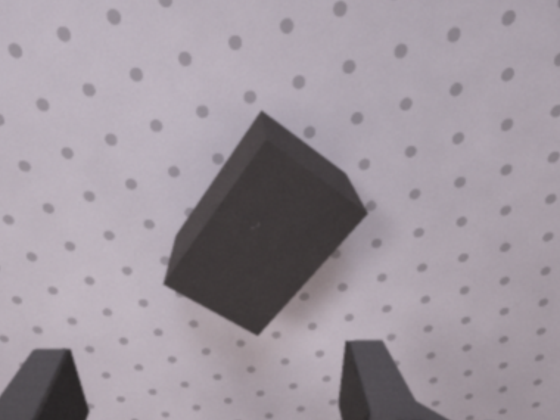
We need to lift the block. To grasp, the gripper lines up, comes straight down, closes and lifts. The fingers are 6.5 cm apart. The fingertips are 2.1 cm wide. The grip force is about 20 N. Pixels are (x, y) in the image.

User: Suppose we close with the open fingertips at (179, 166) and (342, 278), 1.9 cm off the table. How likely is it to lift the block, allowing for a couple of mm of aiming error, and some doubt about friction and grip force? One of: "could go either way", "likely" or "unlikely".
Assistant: likely
